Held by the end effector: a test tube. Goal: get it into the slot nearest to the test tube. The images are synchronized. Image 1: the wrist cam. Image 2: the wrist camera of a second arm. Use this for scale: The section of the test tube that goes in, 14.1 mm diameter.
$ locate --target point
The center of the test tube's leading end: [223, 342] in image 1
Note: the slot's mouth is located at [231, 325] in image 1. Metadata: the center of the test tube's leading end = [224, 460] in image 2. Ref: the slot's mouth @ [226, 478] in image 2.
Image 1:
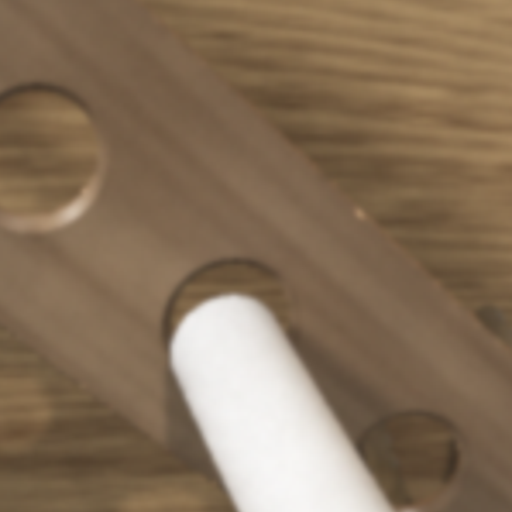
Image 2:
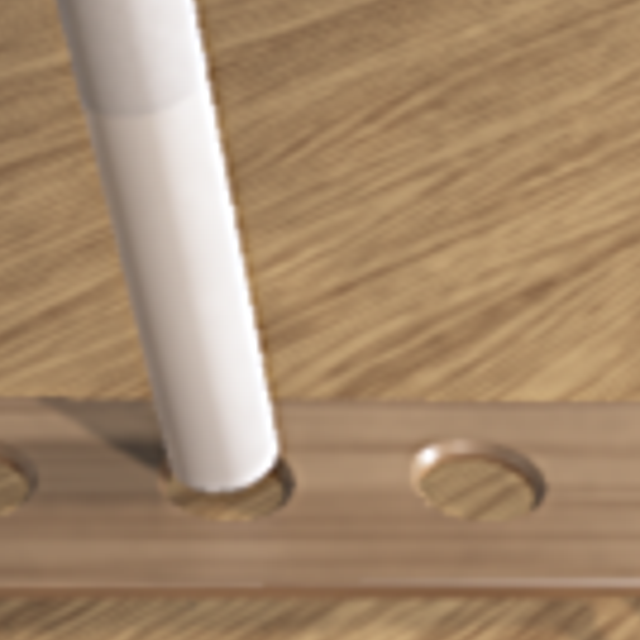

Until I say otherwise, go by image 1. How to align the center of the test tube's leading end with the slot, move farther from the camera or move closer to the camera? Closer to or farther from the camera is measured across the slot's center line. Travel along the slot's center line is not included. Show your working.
Image 1: tip at [223, 342], slot at [231, 325]
Image 2: tip at [224, 460], slot at [226, 478]
Let g be the gap along the axis, d the offset away from image 1's camera, and s the offset to the right in image 1
s ≈ -1.4 mm
In image 1 it looks 1.9 mm out along the axis: 0.42 g + 0.91 d + 0.01 s = 1.9
In image 2 it looks 2.4 mm out along the axis: 0.8 g + 0.34 d - 0.49 s = 2.4
Solving: g = 1.6 mm, d = 1.4 mm
=> Closer
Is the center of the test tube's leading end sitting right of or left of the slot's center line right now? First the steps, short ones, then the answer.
Tip at [223, 342], slot at [231, 325]
Gap along the axis ≈ 1.6 mm
Pushed straight in, it lands at [222, 337]
Its miss has a component of 10.7 px left
Scale that way ≈ 7.83 px/mm
Offset = 10.7 / 7.83 = 1.4 mm
=> Left
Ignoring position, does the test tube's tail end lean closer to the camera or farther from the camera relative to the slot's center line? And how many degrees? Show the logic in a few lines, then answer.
Tip at [223, 342]
30 mm back along its center line: [297, 482]
If it were straight, that would be at [240, 467]
The difference has a component of 28.7 px farther from the camera
At about 8.09 px/mm, that's 28.7 / 8.09 = 3.5 mm
Its tail end leans asin(3.5 / 30) = 7° that way, so its tip points closer to the camera
=> 7° farther
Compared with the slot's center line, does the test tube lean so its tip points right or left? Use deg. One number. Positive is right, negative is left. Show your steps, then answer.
Tip at [223, 342]
30 mm back along its center line: [297, 482]
If it were straight, that would be at [240, 467]
The difference has a component of 54.6 px right
At about 9.31 px/mm, that's 54.6 / 9.31 = 5.9 mm
Its tail end leans asin(5.9 / 30) = 11° that way, so its tip points left
=> -11
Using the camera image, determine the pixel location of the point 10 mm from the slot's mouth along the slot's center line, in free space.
[236, 361]
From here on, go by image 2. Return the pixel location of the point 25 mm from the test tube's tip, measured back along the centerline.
[190, 306]
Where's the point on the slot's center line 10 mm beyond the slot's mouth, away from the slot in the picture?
[229, 415]
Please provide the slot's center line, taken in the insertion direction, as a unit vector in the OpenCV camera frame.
[-0.06, 0.76, 0.64]
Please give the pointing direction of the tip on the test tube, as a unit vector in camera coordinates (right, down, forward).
[0.16, 0.70, 0.70]
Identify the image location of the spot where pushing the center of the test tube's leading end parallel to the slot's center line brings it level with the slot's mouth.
[223, 470]
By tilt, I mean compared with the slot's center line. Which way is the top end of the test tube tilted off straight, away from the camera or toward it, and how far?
Toward the camera, 6 degrees
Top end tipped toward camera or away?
toward
